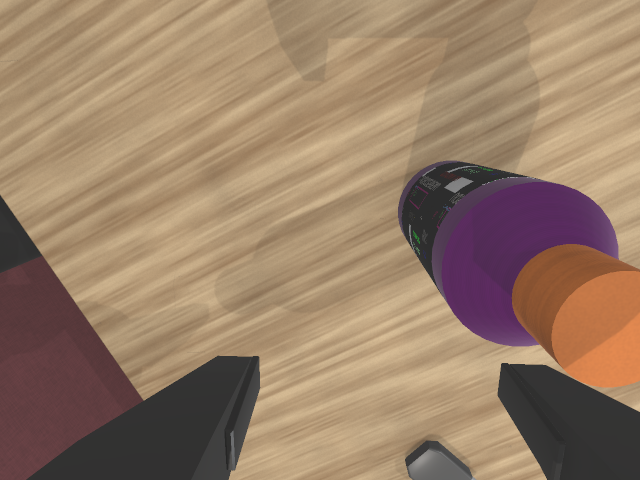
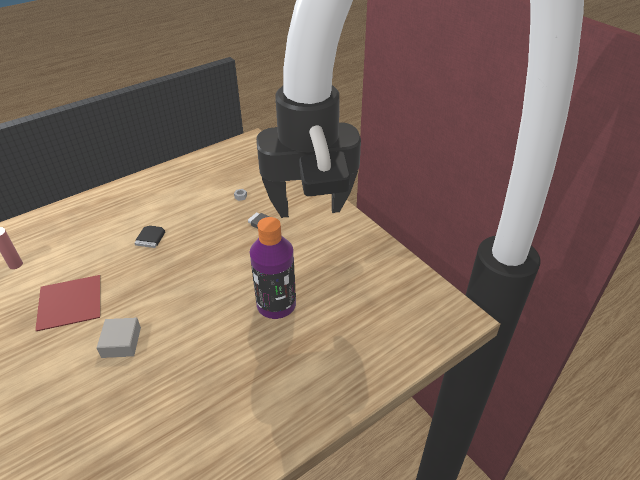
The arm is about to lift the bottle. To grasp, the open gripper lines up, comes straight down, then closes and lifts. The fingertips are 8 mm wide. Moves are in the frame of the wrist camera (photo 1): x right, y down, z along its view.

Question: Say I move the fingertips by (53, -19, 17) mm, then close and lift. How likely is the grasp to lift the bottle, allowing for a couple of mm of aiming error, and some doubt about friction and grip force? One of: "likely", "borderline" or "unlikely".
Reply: likely

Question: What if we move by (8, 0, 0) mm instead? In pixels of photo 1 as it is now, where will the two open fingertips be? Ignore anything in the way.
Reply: (295, 371) and (535, 378)

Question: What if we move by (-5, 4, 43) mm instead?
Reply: (263, 342) and (427, 347)

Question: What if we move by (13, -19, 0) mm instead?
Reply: (315, 290) and (555, 295)
